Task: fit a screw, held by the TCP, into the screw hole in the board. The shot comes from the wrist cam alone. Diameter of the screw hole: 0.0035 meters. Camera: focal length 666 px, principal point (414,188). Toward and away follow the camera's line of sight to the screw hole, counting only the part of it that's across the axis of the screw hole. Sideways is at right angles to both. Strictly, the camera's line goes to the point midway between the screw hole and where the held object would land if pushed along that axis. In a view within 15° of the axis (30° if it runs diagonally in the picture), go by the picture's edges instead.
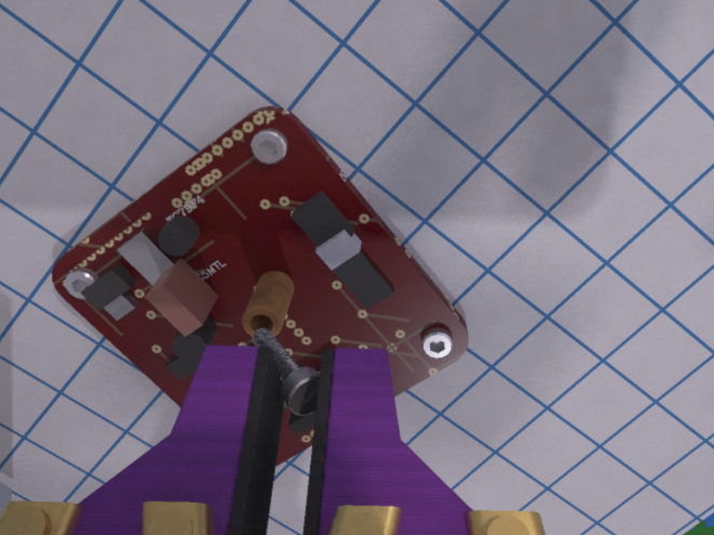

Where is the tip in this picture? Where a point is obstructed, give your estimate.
(261,336)
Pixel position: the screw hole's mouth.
(261,324)
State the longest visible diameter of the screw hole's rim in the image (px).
23 px
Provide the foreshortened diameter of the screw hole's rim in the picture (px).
19 px
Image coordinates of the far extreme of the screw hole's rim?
(258,333)
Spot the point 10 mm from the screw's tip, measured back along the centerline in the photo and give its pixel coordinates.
(287,369)
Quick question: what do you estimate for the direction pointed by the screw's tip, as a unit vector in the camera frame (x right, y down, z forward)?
[-0.55, -0.29, 0.78]
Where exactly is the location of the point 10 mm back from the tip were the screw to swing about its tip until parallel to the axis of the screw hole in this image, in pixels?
(245,379)
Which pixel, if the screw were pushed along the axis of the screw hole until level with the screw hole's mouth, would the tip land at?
(264,328)
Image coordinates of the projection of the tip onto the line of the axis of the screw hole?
(258,331)
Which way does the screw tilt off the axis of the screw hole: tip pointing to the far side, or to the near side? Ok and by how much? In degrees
far side, 16 deg
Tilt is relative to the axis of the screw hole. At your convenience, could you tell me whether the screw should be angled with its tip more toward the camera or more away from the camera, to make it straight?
Toward
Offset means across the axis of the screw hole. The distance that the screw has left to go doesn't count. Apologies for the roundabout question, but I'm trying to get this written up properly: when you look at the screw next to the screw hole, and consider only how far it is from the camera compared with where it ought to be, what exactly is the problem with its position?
It's too far from the camera
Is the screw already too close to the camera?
No
